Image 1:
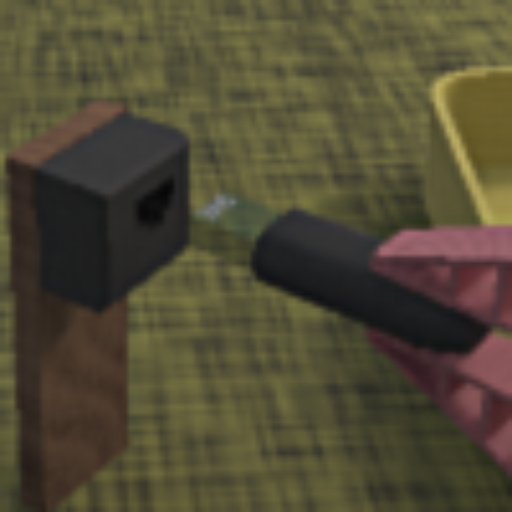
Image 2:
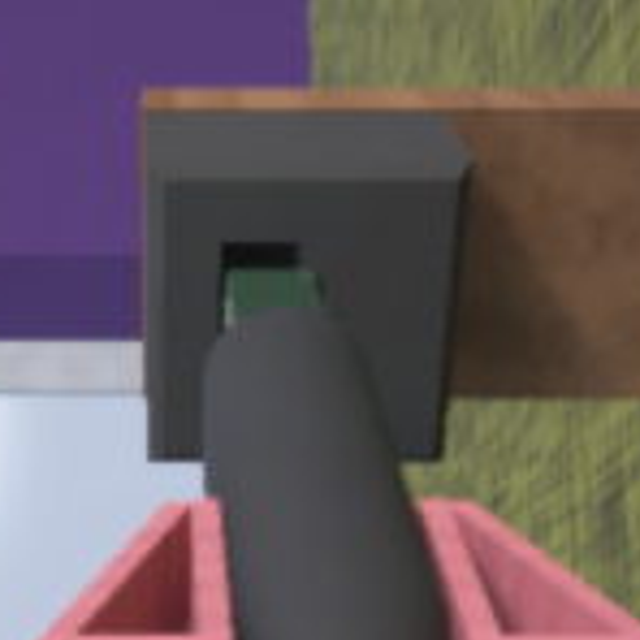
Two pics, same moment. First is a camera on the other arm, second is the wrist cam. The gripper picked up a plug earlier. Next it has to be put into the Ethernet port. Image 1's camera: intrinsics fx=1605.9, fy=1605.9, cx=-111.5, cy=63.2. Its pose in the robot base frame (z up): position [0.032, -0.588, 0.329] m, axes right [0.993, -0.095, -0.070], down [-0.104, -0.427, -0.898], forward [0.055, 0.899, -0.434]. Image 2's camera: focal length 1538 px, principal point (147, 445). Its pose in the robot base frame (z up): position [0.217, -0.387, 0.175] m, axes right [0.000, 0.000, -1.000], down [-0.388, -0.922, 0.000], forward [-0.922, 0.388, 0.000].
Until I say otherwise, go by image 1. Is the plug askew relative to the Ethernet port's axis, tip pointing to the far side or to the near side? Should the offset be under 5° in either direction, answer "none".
none

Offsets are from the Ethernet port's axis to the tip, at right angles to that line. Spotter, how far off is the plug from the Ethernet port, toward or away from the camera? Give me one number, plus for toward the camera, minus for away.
-1.4 mm

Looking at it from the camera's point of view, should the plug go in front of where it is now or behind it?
front
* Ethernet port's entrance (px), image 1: (154, 203)
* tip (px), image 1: (206, 217)
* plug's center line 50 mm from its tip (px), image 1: (454, 312)
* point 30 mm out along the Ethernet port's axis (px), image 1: (290, 255)
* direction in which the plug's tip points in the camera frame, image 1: [-0.72, -0.26, 0.65]
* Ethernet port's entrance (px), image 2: (258, 307)
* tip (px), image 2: (267, 336)
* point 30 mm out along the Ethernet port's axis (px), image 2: (285, 465)
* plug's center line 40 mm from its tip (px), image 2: (318, 606)
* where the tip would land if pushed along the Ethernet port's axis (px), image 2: (258, 288)
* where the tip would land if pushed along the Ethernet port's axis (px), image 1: (160, 199)
